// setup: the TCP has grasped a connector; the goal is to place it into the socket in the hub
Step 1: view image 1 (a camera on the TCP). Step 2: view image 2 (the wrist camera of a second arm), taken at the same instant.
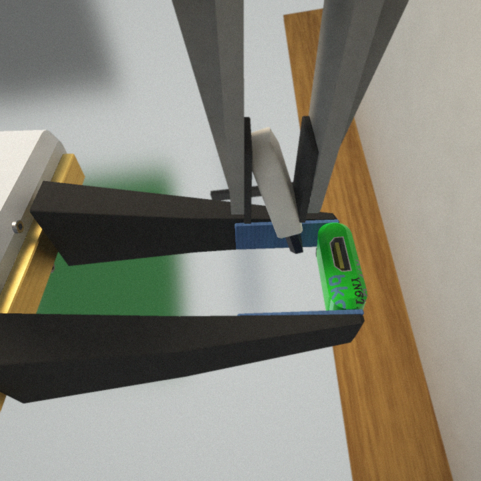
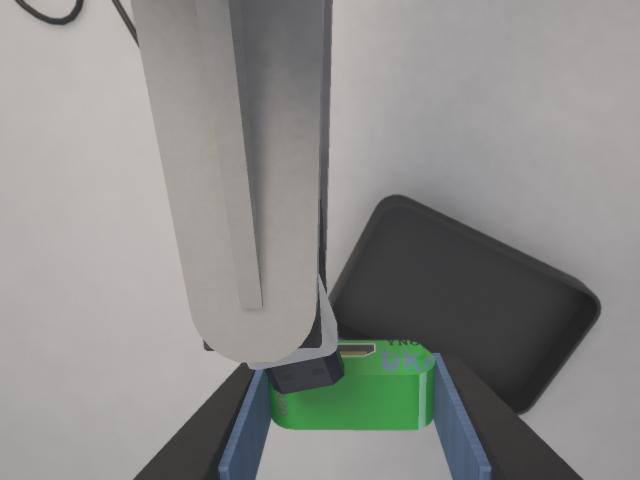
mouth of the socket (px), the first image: (339, 253)
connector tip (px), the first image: (295, 241)
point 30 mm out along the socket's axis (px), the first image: (349, 192)
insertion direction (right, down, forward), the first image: [0.13, 0.61, 0.78]
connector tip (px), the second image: (309, 381)
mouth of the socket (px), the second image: (341, 350)
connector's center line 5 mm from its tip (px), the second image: (301, 362)
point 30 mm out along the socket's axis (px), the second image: (336, 217)
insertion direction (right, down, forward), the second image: [0.04, 0.96, 0.29]
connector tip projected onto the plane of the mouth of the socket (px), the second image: (309, 389)
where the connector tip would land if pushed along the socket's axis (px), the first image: (295, 244)
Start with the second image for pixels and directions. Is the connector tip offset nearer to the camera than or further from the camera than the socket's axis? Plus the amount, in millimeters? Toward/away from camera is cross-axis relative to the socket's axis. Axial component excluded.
14 mm nearer
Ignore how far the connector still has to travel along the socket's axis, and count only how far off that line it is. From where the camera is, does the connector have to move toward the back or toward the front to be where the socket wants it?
back
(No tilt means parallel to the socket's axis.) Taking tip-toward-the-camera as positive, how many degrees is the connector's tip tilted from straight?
-12.2 degrees
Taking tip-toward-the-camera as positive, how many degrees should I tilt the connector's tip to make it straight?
12.2 degrees
